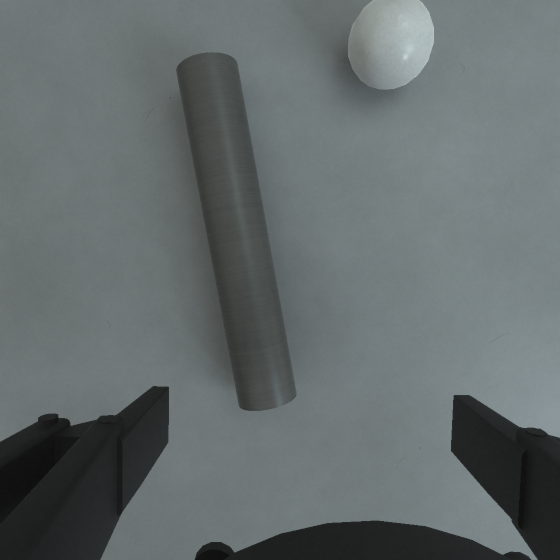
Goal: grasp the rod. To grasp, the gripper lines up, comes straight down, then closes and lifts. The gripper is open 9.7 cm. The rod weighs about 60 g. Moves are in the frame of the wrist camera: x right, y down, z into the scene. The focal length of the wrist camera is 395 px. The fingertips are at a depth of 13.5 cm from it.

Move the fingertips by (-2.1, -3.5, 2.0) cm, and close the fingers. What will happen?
It slips out of the fingers as they lift.
